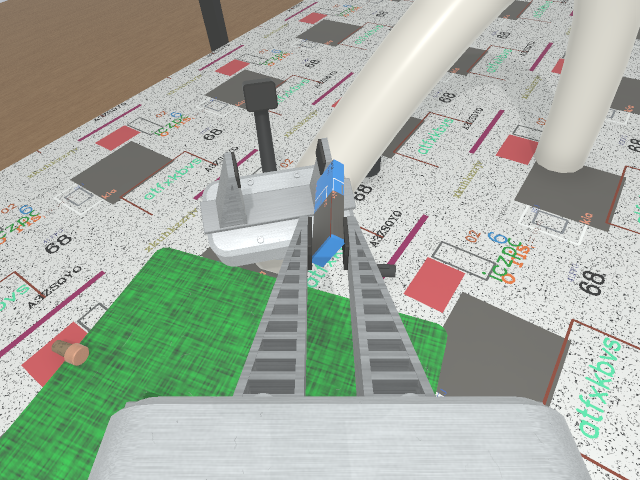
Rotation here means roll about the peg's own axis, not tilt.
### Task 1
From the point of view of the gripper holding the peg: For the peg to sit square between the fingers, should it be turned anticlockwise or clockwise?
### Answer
Anticlockwise

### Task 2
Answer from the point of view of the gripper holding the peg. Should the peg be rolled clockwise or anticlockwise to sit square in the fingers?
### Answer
Anticlockwise

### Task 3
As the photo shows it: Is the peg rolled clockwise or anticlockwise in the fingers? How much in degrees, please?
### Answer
30° clockwise

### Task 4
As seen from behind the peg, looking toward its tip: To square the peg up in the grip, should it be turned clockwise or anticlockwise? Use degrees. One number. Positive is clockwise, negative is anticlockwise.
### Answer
-30
